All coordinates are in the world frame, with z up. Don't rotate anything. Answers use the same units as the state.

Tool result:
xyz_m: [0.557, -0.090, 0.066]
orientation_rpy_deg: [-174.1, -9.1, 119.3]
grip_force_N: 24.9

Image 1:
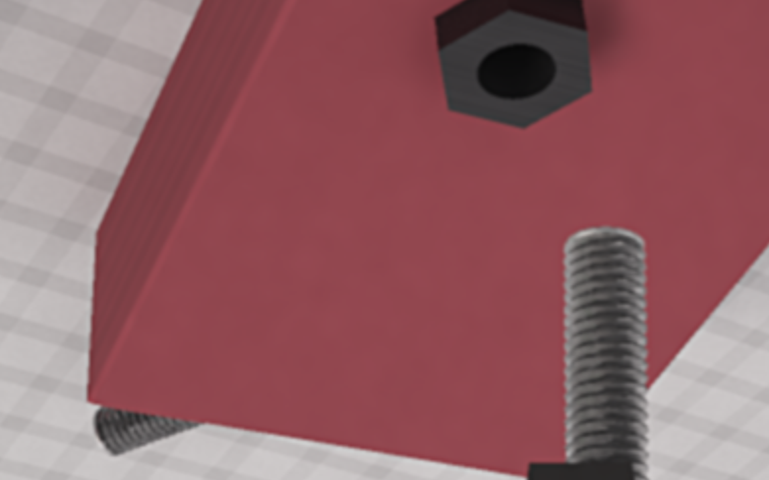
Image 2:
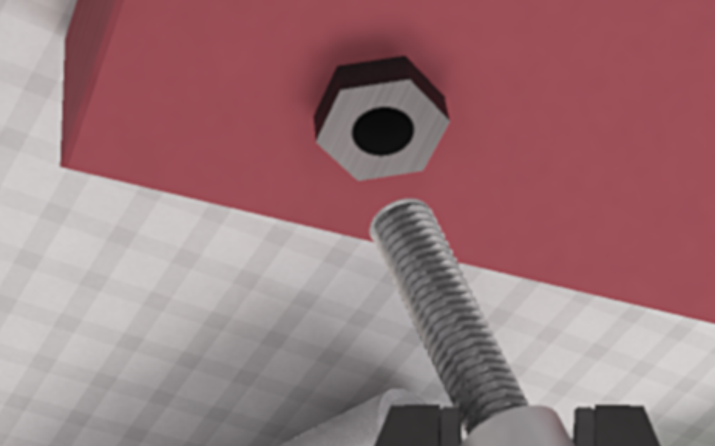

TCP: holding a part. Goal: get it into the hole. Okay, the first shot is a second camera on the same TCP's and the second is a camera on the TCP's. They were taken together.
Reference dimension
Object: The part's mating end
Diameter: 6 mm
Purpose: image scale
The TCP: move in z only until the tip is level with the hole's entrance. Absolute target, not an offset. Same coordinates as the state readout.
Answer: [0.557, -0.090, 0.048]

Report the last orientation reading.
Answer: [-174.1, -9.1, 119.3]
